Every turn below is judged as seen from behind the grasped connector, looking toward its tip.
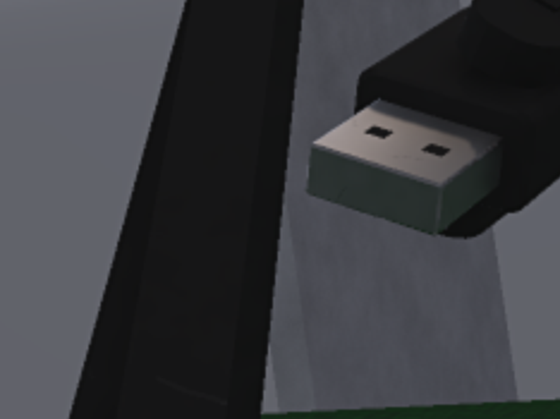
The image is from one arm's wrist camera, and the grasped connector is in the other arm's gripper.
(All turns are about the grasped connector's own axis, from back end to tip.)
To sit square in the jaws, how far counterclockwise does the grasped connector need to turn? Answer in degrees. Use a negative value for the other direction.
16
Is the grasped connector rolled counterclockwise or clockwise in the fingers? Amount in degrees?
16° clockwise
